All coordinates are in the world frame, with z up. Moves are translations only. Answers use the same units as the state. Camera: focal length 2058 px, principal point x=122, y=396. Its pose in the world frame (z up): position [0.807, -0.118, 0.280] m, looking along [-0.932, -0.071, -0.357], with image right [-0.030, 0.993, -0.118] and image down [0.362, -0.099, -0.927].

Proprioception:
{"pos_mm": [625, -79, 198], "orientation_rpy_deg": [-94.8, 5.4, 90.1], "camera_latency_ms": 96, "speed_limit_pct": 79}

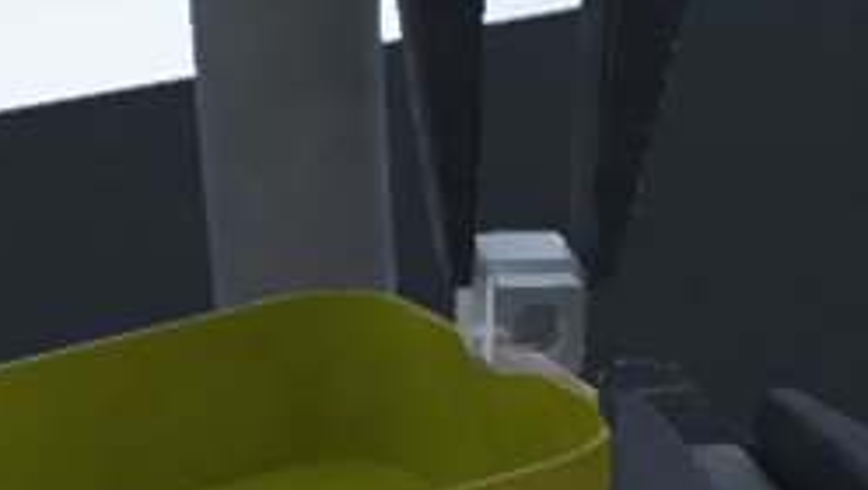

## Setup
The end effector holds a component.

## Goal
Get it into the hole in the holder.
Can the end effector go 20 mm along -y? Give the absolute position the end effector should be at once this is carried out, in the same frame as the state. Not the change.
[625, -99, 198]

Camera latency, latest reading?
96 ms

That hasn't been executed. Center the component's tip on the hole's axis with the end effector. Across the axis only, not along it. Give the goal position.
[624, -88, 204]
